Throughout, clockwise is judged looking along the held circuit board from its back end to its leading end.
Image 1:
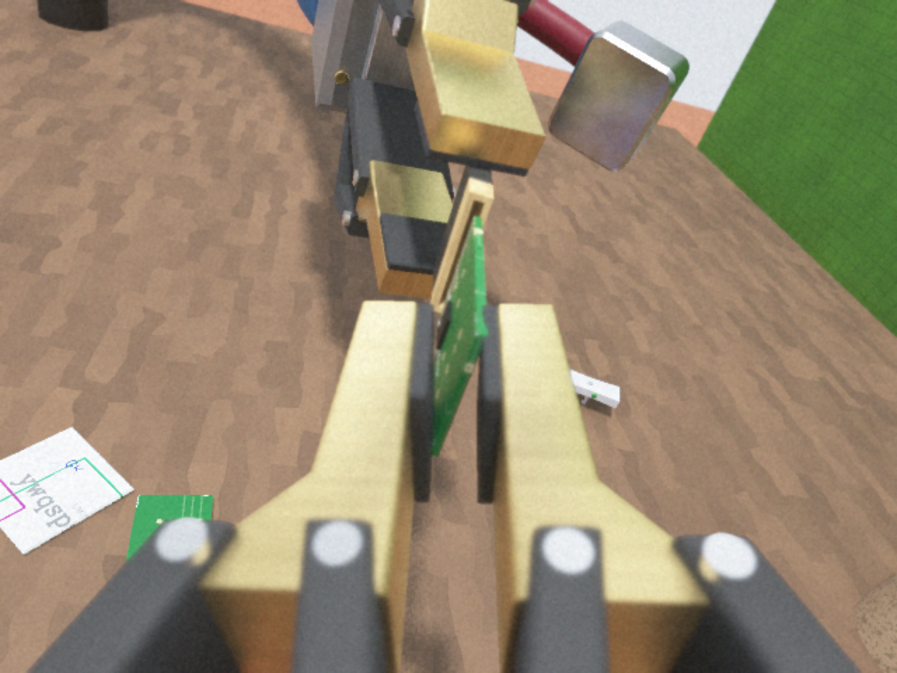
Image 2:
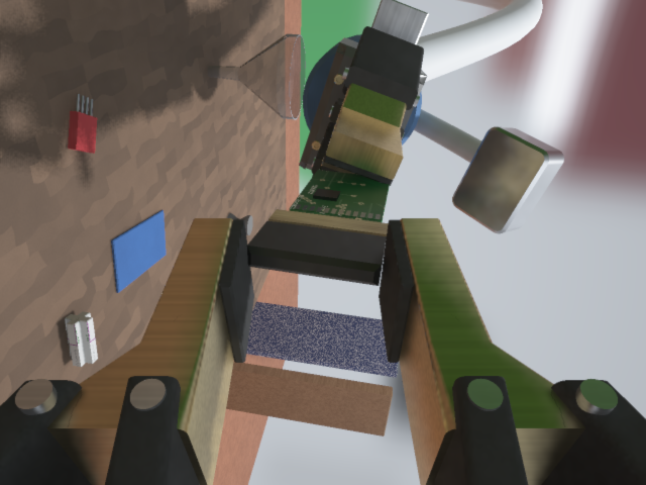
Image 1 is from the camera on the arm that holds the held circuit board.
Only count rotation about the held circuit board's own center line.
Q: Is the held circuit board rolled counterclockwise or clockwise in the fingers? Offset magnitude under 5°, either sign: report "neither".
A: Clockwise
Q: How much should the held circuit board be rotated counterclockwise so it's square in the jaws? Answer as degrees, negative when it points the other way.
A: 15.8
